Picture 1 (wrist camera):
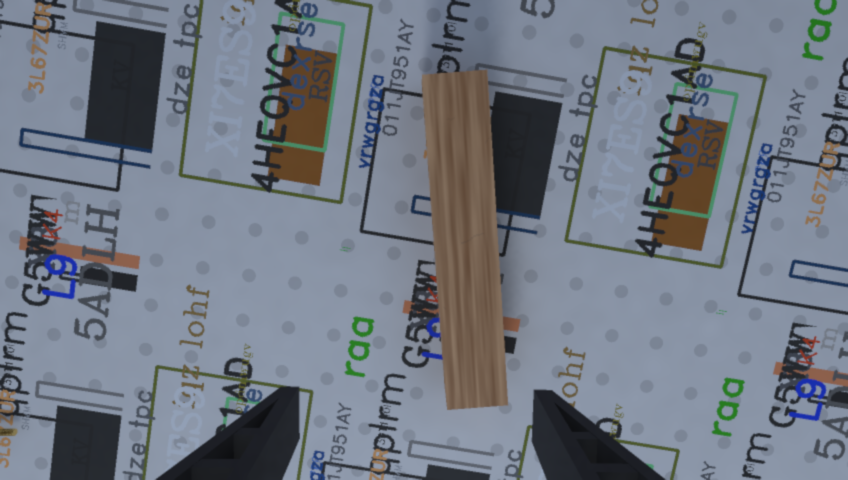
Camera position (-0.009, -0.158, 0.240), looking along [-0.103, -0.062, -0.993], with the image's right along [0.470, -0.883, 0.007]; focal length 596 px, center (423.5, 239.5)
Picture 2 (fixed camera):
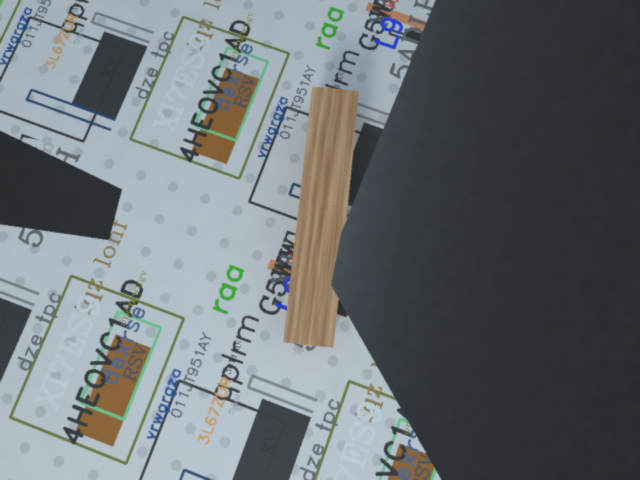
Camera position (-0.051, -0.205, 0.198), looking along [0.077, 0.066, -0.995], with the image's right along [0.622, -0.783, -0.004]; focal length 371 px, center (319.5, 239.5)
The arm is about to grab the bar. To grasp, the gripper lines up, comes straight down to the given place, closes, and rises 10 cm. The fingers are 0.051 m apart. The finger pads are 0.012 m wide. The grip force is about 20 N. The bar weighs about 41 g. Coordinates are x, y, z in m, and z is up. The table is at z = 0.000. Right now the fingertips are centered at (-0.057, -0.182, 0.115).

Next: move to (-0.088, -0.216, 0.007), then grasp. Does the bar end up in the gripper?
No.

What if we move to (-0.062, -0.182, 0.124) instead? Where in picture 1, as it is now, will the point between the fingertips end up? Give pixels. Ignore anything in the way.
(405, 452)

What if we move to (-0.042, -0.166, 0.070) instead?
(390, 280)
